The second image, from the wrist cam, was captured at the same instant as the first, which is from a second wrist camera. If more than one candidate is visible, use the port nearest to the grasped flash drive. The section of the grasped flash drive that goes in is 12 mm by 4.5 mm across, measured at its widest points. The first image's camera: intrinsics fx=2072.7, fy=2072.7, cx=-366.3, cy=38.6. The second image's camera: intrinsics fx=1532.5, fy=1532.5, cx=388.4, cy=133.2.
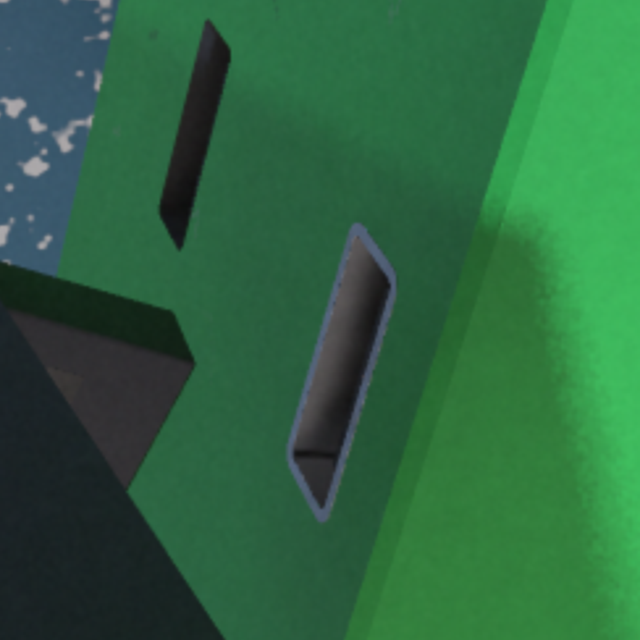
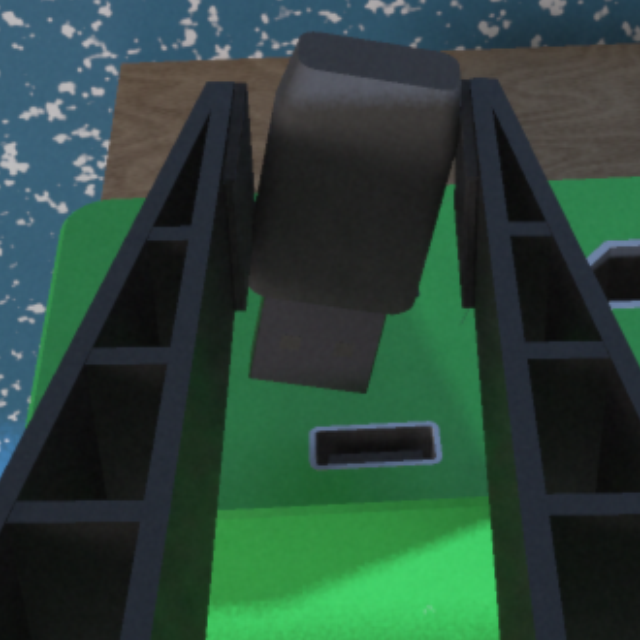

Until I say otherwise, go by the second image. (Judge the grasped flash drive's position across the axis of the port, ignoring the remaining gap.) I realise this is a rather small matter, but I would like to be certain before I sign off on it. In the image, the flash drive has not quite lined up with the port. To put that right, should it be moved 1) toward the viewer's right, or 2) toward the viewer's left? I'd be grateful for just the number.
1
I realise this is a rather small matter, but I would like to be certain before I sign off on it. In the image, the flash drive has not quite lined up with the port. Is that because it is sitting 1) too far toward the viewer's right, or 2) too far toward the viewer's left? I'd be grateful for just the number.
2
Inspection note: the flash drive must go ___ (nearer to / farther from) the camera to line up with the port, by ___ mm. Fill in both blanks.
Nearer to, 3.4 mm
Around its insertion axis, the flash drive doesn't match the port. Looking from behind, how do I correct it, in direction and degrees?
Counter-clockwise by 3°
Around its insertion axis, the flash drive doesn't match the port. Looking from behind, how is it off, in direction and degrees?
Clockwise by 3°
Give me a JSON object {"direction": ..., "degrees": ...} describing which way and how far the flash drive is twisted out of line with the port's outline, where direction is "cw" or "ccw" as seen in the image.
{"direction": "cw", "degrees": 3}
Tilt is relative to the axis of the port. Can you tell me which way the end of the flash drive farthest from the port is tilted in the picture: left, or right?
Right
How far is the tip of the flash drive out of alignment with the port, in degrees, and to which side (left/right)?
12 degrees, left
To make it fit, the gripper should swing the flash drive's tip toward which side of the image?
Right
